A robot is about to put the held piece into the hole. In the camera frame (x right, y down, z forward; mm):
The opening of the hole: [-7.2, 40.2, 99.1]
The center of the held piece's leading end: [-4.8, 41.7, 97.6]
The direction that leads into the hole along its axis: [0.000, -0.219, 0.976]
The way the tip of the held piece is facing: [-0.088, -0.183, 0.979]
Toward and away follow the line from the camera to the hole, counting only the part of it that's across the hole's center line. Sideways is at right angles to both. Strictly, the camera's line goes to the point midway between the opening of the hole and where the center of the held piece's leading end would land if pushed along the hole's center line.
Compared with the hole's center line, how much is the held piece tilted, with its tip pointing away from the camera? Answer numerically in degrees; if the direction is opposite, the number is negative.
3

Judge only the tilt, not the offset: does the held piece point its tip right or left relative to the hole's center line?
left

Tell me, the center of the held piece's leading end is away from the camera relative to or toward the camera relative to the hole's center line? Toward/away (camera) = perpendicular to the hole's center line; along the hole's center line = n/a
away

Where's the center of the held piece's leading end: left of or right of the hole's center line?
right
